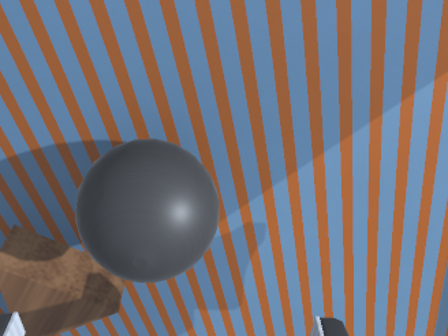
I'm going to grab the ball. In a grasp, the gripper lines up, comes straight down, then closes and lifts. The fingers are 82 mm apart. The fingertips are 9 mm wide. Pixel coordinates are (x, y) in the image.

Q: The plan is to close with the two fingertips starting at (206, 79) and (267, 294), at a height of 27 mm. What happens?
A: The fingers miss it, and close on air.
